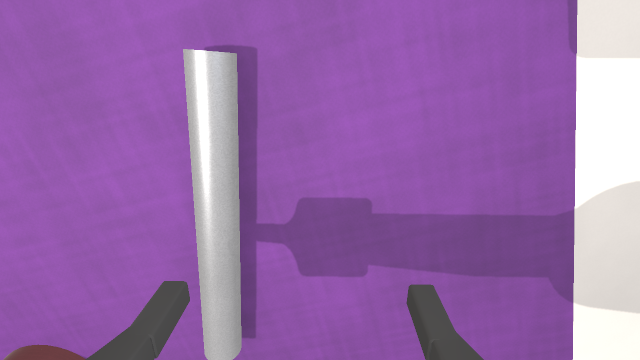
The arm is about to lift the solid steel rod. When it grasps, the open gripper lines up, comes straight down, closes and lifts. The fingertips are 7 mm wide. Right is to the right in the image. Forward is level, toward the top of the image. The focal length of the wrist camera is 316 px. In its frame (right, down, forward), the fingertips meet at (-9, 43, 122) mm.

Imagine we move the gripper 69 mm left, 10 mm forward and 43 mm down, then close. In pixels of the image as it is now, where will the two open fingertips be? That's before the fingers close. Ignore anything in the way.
(86, 215) and (251, 217)

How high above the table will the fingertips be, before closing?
5 mm

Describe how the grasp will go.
It's held firmly, and lifts cleanly.
